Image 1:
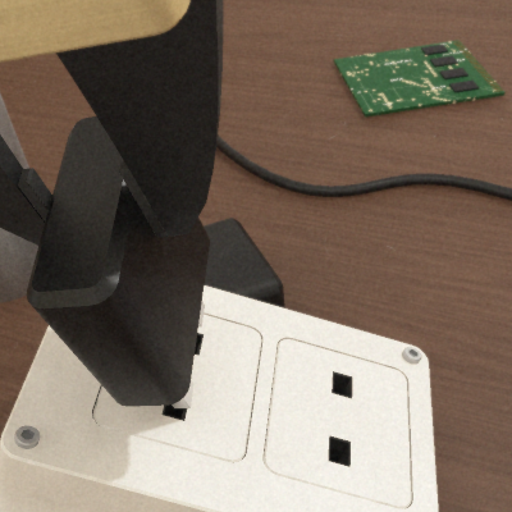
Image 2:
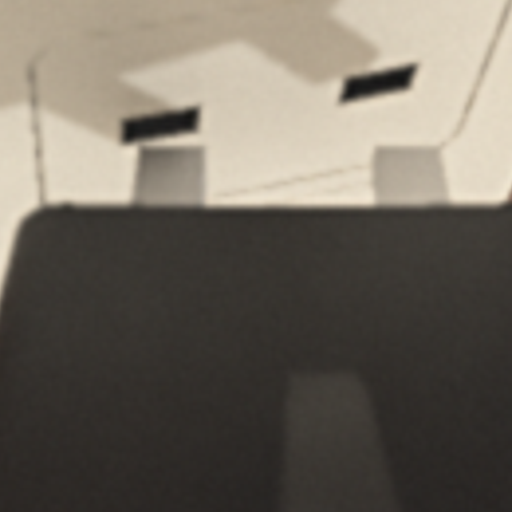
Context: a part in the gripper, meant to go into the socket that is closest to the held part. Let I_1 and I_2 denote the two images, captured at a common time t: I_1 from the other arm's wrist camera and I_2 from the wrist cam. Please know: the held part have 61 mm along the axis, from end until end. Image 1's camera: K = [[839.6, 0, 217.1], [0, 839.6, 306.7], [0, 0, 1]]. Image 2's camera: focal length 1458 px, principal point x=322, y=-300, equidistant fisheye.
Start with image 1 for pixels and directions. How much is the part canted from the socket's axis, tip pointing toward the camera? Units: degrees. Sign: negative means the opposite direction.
-20.9

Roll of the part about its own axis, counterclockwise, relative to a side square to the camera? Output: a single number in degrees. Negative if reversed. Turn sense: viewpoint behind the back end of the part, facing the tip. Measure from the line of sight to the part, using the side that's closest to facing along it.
-35.7

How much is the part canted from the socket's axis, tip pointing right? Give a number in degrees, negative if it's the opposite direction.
26.9

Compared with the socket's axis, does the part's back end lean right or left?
Left
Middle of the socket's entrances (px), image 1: x=184, y=372
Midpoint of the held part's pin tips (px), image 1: x=190, y=356
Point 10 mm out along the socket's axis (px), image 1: x=193, y=345
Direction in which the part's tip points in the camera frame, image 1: [0.29, 0.53, 0.80]
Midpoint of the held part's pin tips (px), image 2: x=289, y=161
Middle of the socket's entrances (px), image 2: x=271, y=105
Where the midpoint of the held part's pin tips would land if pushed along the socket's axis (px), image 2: x=271, y=106
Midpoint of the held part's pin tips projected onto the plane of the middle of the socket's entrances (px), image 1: x=185, y=372
